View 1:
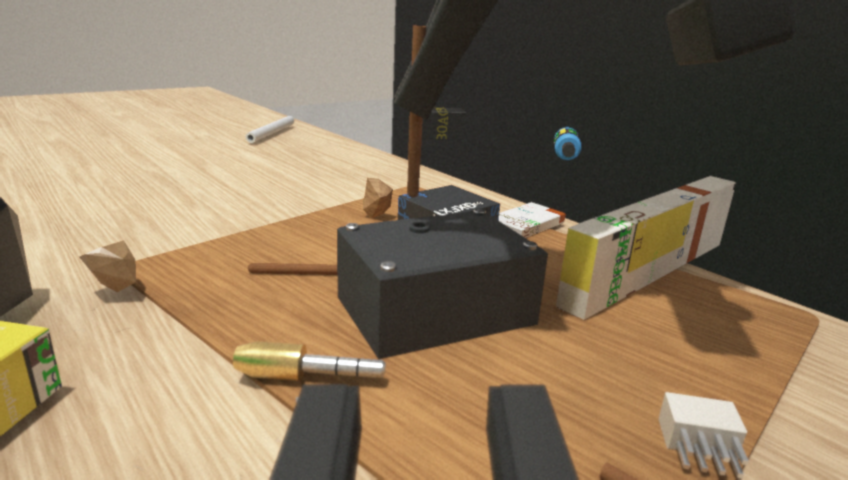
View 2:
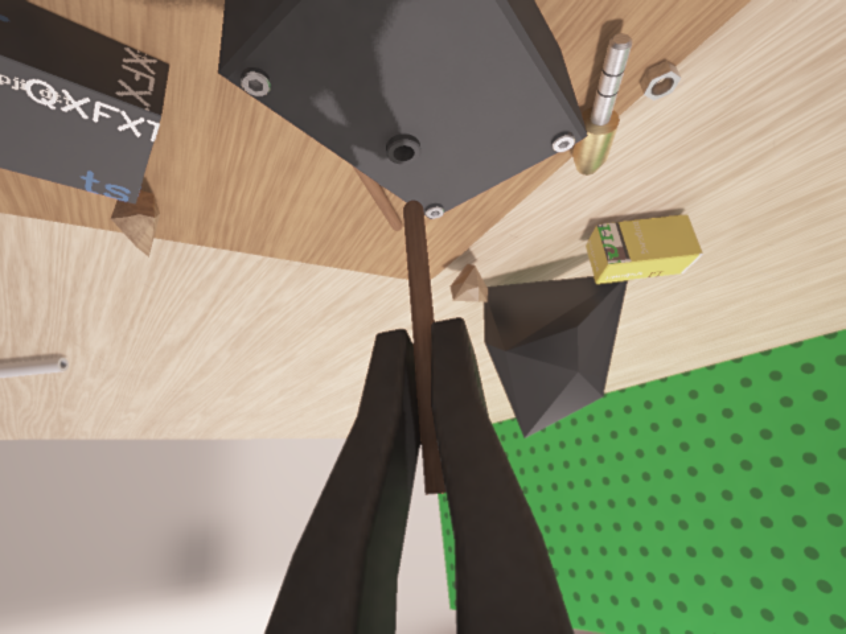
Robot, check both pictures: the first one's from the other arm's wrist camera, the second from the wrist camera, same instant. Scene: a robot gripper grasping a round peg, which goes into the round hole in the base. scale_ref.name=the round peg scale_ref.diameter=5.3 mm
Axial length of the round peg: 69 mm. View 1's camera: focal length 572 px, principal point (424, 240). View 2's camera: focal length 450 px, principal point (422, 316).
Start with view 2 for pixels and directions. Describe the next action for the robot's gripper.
Move the round peg 0.001 m to the left and 0.003 m toward the viewer. Then push it straight in.
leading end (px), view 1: (412, 197)
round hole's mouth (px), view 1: (419, 225)
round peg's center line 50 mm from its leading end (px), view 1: (417, 77)
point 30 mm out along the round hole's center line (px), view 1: (422, 158)
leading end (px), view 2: (412, 202)
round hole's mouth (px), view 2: (403, 153)
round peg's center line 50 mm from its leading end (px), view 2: (429, 397)
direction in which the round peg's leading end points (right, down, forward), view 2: [-0.08, -0.92, 0.37]
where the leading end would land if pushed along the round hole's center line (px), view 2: (408, 162)
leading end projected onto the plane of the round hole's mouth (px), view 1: (411, 224)
